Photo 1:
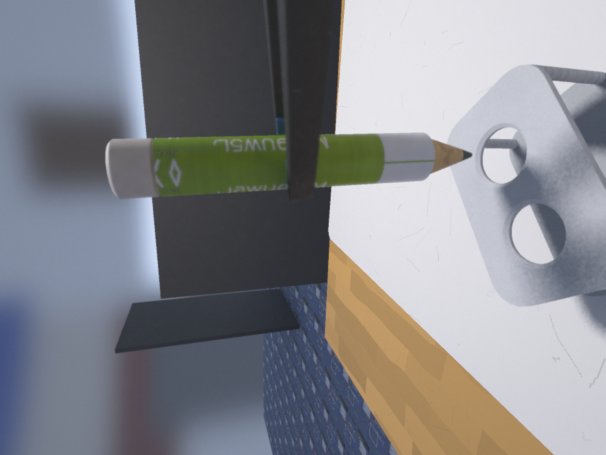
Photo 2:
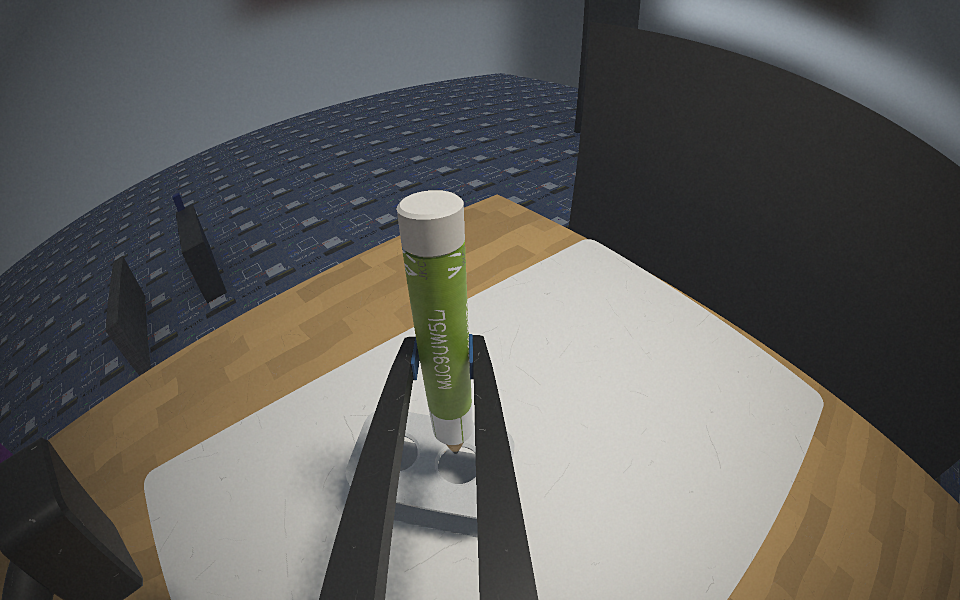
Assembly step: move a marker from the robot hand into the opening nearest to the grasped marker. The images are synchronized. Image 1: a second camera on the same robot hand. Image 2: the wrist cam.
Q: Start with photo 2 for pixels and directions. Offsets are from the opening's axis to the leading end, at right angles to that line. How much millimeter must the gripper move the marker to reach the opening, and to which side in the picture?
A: 0.9 mm to the right
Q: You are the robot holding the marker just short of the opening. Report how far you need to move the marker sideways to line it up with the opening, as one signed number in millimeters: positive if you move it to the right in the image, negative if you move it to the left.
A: +0.9 mm
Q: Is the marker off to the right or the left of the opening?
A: It's off to the left.
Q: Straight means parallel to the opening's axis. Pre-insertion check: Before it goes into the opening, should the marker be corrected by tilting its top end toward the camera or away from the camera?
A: Its top end should be tilted 3° toward the camera.
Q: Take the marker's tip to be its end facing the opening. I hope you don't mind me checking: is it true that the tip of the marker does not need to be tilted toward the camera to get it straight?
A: Yes
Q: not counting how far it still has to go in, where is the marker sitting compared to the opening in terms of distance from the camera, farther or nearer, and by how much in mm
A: nearer, 1.0 mm
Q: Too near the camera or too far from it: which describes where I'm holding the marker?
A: Too near the camera.
